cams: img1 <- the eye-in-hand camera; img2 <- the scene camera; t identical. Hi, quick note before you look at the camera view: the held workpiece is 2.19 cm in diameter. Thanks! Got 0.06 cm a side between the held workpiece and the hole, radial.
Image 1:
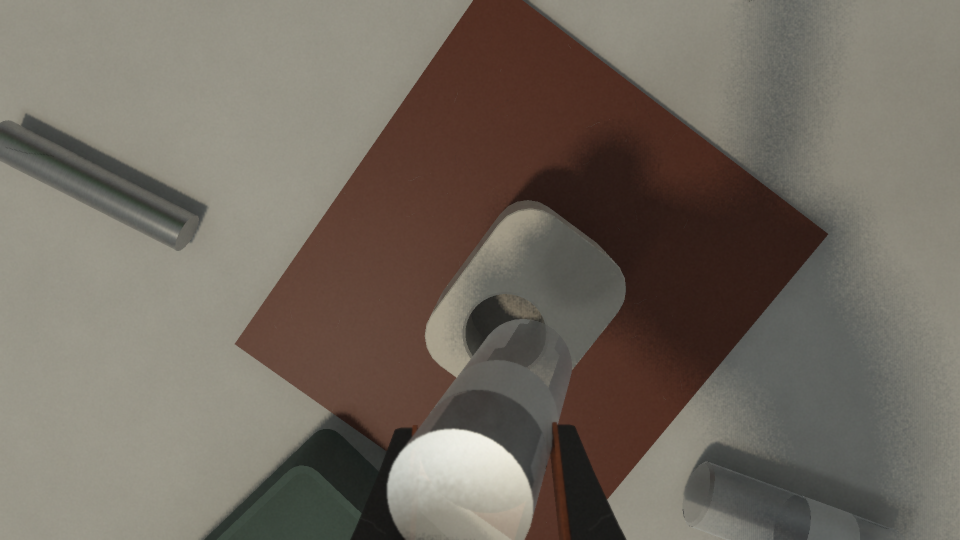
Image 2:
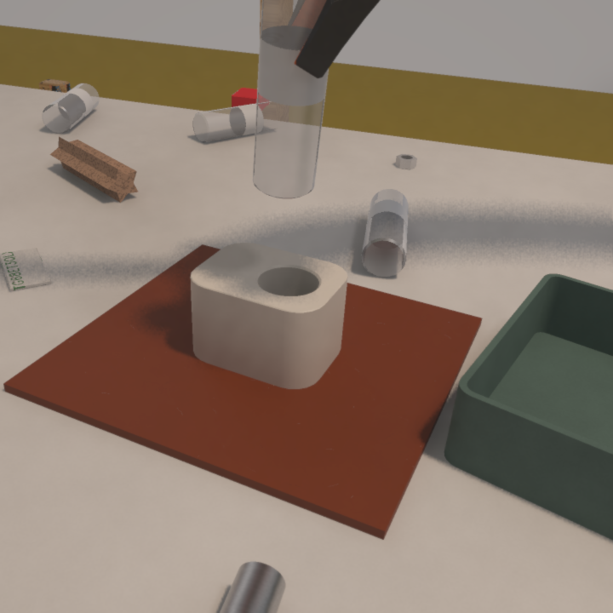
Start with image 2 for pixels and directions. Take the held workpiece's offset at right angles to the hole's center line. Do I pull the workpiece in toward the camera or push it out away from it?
Pull it in toward the camera, 4.4 mm.

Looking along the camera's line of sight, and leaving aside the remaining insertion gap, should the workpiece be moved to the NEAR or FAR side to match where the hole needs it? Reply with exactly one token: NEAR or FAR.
NEAR

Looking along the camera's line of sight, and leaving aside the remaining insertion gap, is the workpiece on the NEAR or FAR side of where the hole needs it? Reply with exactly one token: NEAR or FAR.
FAR

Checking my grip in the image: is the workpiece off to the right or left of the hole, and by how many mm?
Left, 3.3 mm

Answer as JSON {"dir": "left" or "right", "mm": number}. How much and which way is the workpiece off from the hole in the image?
{"dir": "left", "mm": 3.3}

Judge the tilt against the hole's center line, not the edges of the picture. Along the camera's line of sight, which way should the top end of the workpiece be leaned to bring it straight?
Away from the camera

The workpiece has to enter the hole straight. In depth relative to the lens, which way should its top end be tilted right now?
Away from the lens

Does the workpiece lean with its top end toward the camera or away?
toward

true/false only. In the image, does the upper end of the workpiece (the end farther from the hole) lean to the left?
false

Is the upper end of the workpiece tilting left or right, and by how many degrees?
Right, 3 degrees

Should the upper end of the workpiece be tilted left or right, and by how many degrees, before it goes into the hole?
Left, 3 degrees
